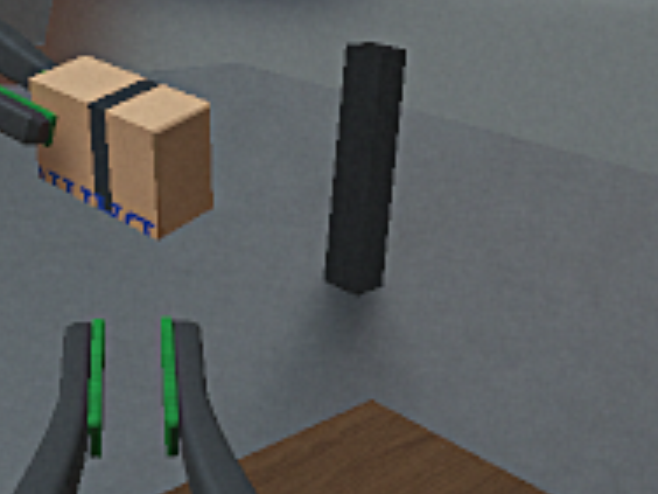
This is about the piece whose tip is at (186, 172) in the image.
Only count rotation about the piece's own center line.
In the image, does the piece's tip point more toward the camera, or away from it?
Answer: Toward

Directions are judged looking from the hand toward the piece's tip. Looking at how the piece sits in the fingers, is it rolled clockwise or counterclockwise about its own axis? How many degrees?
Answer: Clockwise, 16°

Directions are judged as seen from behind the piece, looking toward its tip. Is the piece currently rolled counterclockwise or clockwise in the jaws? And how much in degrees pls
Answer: Clockwise, 16°
